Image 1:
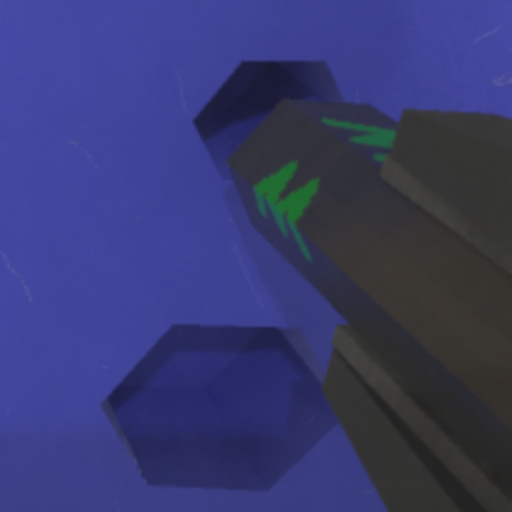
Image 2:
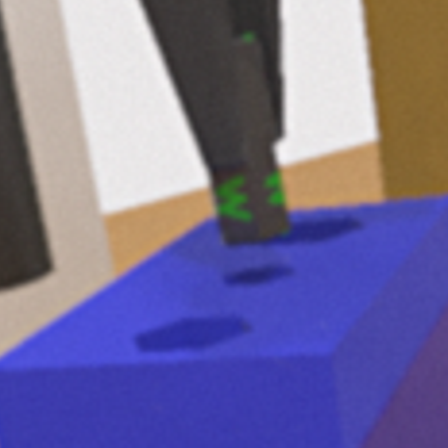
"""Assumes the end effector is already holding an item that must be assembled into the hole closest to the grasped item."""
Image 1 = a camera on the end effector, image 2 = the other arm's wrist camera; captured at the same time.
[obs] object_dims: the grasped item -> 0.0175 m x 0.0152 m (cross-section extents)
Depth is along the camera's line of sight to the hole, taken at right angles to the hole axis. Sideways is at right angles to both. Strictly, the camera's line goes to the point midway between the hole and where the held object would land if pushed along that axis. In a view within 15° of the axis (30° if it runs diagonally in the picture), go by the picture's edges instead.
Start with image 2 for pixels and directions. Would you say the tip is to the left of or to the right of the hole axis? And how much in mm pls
0.9 mm right

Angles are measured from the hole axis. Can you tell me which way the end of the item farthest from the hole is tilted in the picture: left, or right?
Left

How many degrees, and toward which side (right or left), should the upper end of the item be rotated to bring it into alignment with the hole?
2.5° to the right

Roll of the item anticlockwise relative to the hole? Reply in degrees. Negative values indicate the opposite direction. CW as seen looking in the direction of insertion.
-4.3

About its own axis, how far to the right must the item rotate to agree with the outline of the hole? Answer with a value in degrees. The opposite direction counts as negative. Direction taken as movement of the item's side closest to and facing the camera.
4.3
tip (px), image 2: (255, 236)
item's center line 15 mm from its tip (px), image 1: (398, 237)
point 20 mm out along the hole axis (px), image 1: (377, 215)

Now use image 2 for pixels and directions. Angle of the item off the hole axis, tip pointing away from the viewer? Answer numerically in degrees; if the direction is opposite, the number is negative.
0.7
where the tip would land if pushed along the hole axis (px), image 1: (265, 126)
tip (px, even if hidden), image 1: (304, 162)
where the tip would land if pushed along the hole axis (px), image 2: (261, 274)
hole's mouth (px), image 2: (257, 275)
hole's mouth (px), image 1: (272, 121)
